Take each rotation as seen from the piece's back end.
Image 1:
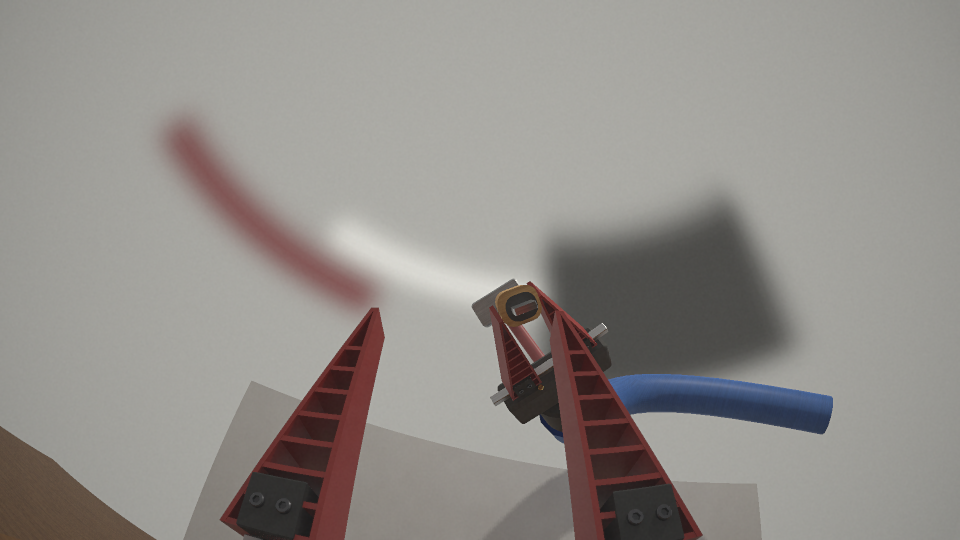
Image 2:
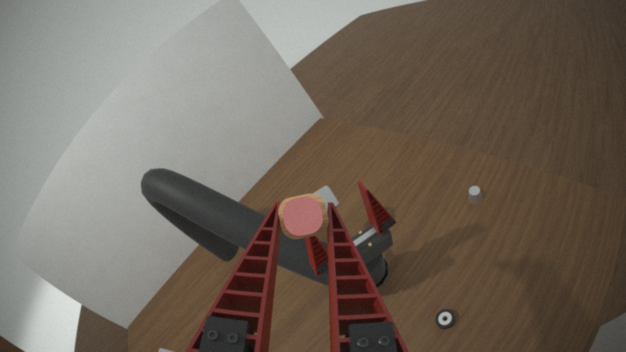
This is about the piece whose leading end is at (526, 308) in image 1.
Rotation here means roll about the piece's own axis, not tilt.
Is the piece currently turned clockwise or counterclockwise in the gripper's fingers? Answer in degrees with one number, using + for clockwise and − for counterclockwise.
-12
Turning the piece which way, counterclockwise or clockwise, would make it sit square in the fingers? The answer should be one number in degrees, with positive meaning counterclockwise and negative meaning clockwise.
-12
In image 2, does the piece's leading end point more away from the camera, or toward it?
away
